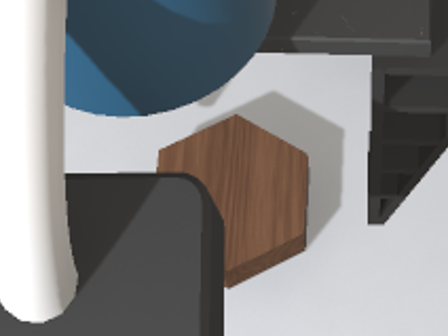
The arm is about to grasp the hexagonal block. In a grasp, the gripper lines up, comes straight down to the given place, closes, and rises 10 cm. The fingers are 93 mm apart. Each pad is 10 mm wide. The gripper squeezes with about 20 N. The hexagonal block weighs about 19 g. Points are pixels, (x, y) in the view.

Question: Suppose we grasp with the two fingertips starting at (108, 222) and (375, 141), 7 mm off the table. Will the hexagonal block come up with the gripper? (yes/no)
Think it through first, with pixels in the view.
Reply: Way in: clear.
The fingers overlap it by 8 mm from their tips.
Width at the pads: 53 mm
Once gripped, the pads press on it about 10° from head-on.
Weight: about 19 g
Center of mass: (232, 200), 6 mm horizontally from the middle of where it's gripped
The pads can hold that.
Answer: yes
